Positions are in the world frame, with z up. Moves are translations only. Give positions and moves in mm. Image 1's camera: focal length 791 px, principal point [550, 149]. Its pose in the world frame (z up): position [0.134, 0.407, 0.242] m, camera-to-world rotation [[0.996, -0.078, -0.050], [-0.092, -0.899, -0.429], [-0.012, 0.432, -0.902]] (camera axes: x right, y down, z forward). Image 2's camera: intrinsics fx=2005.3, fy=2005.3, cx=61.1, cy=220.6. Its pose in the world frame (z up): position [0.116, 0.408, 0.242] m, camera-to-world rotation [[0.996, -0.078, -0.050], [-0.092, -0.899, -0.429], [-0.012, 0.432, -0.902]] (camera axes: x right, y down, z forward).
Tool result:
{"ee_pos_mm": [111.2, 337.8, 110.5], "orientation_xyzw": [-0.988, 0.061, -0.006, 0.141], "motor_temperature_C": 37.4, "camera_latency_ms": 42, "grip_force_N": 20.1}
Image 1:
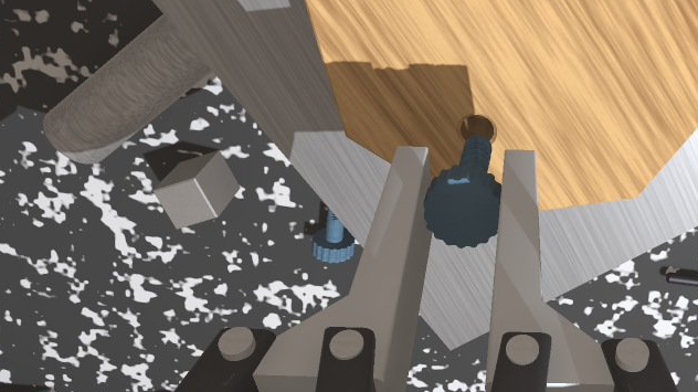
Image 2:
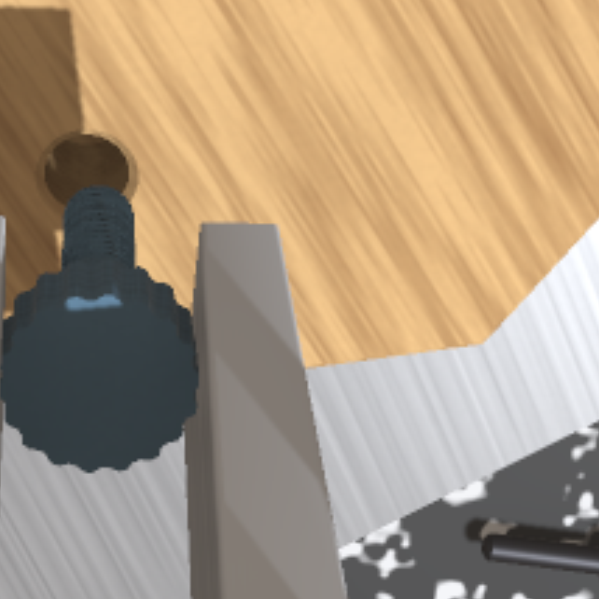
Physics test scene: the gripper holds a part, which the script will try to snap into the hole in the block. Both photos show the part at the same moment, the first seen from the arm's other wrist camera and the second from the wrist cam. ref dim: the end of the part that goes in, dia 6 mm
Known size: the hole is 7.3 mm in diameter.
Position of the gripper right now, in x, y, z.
[111.2, 337.8, 110.5]
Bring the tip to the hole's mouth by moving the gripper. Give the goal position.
[110.2, 338.0, 102.9]
